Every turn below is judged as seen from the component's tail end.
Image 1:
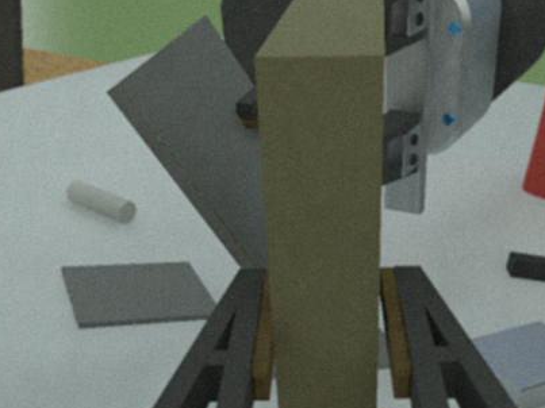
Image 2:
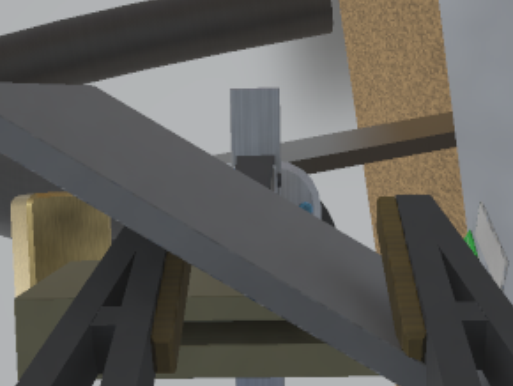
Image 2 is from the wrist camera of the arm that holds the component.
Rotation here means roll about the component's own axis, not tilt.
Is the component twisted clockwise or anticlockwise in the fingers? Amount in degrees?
31.6° clockwise
